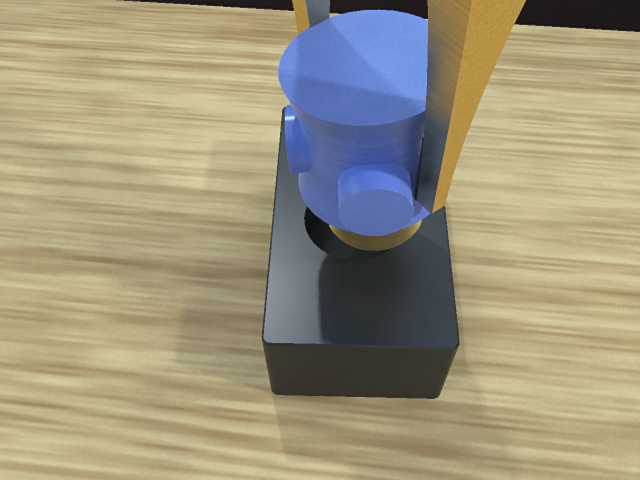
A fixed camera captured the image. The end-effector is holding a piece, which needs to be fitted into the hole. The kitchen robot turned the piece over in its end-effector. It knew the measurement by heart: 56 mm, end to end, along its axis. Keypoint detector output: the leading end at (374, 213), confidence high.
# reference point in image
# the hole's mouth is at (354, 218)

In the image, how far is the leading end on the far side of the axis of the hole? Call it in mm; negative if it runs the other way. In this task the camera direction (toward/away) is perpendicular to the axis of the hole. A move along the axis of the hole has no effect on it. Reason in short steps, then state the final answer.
Leading end at (374, 213), hole at (354, 218)
Gap along the axis ≈ 14.3 mm
Pushed straight in, it lands at (372, 241)
Its miss has a component of 20.9 px to the near side
Scale that way ≈ 2.48 px/mm
Offset = 20.9 / 2.48 = 8.4 mm
Answer: -8.4
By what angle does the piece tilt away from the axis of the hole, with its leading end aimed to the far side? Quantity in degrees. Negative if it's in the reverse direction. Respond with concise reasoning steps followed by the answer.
If it were straight, the piece would be seen about 38° from end-on
It's seen about 39° from end-on
Its top leans 39 - 38 = 1° to the far side, so its leading end points to the near side
Answer: -1
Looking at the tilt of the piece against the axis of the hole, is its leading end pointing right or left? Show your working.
Leading end at (374, 213)
50 mm back along its center line: (368, 81)
If it were straight, that would be at (387, 85)
The difference has a component of 19.3 px left
At about 4.21 px/mm, that's 19.3 / 4.21 = 4.6 mm
Its top leans asin(4.6 / 50) = 5° that way, so its leading end points right
Answer: right
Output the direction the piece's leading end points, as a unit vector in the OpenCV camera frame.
[0.10, 0.60, 0.80]
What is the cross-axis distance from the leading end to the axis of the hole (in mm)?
10.5 mm
